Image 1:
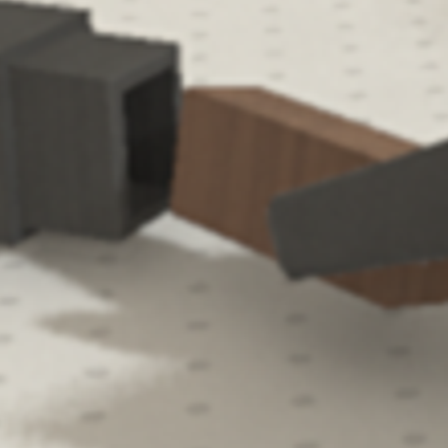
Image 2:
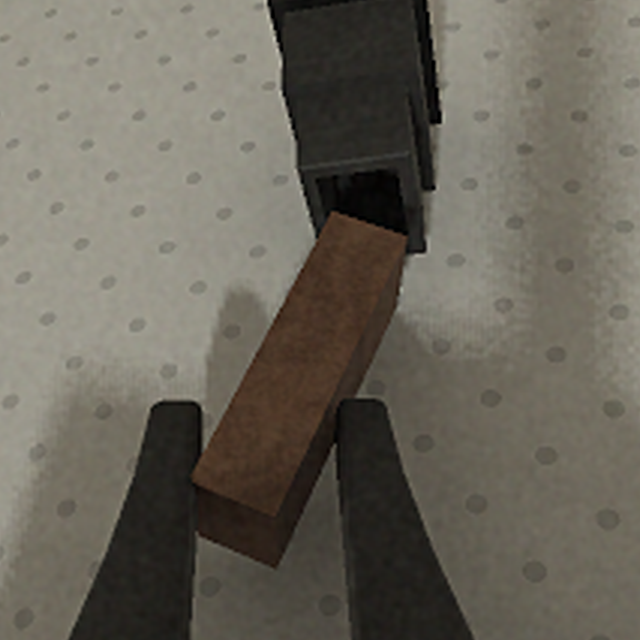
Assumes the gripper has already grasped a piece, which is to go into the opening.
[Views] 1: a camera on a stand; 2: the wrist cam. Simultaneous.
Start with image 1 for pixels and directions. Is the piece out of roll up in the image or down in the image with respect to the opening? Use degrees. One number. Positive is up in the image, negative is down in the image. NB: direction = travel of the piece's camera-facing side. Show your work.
Across its tip, its midline runs from (206, 213) to (220, 85)
Matched to the opening, that would run from (218, 210) to (209, 87)
So it's rolled about 12° up in the image
So: 12

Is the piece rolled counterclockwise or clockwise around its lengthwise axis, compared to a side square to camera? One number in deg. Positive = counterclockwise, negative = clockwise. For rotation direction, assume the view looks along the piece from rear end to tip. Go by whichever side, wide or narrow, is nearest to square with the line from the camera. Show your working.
Across its tip, its midline runs from (206, 213) to (220, 85)
Square to the camera, that would run from (188, 210) to (238, 88)
So it's rolled about 19° counterclockwise
So: 19

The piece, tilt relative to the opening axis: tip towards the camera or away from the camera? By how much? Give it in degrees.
22 degrees away

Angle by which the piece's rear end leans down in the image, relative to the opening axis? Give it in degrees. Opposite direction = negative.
8
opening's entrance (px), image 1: (152, 141)
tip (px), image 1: (213, 149)
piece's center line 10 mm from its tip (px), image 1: (263, 169)
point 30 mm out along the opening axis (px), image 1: (371, 175)
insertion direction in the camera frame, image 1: [-0.89, -0.07, 0.46]
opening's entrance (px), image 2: (364, 213)
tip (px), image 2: (366, 260)
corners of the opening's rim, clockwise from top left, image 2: (314, 178), (396, 166), (410, 246), (335, 256)
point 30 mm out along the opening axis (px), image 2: (370, 396)
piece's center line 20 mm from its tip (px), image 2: (306, 380)
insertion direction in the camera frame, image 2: [0.03, -0.78, 0.63]
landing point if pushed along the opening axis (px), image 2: (364, 212)
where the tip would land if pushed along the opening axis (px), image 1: (151, 140)
